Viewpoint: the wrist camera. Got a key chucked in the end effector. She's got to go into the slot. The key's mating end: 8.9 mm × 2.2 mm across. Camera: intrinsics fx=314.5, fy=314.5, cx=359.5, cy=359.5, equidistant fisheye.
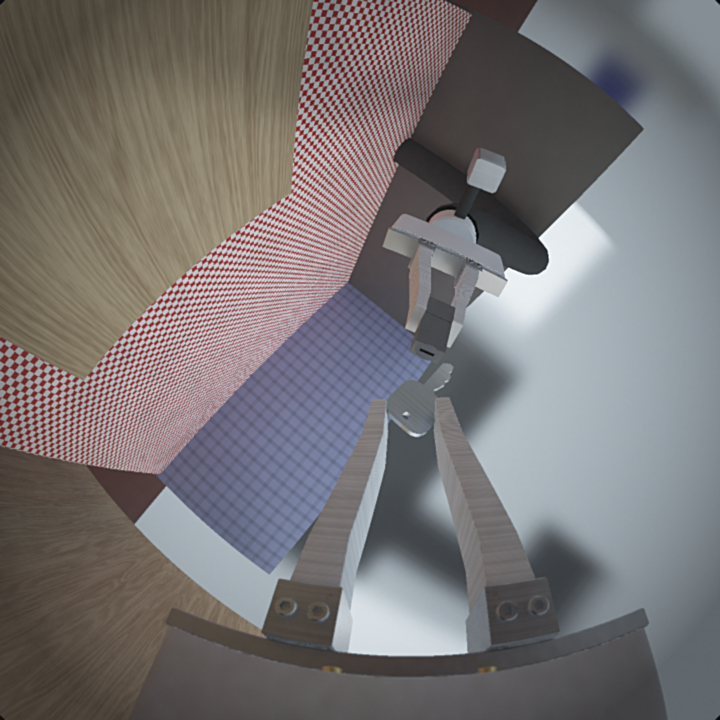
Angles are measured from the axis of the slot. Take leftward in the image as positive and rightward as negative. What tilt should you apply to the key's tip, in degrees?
21.0°

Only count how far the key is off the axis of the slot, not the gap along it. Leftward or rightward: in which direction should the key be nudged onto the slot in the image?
Leftward

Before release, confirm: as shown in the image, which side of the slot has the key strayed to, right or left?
Right

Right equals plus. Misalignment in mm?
15.8 mm

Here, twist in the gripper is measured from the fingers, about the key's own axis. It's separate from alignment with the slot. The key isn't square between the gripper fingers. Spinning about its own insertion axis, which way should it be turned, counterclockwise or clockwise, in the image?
counterclockwise

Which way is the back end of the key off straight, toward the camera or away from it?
Toward the camera, by 6.1°.

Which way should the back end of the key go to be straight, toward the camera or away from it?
Away from the camera, by 6.1°.

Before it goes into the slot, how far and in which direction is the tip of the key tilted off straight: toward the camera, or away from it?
6.1° away from the camera

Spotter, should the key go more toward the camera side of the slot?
No

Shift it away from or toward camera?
Away
